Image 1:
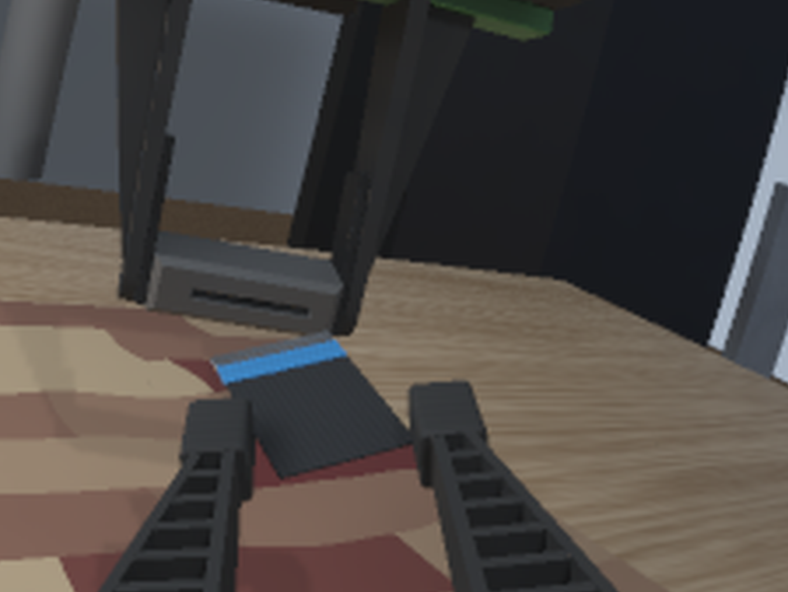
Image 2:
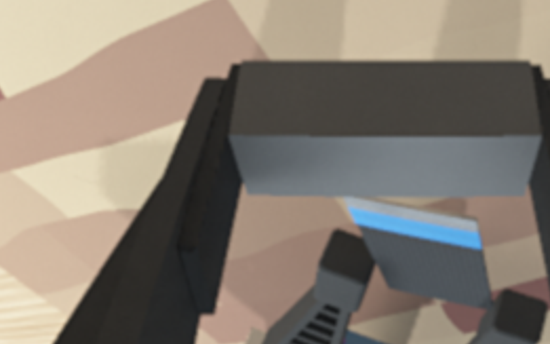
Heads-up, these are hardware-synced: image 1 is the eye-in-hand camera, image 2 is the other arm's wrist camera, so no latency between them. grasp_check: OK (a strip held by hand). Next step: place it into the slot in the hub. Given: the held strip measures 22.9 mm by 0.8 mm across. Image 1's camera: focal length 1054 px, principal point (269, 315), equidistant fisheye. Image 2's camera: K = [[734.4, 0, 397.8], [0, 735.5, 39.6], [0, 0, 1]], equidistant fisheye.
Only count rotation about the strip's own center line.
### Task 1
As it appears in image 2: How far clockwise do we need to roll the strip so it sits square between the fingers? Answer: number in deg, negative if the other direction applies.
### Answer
1
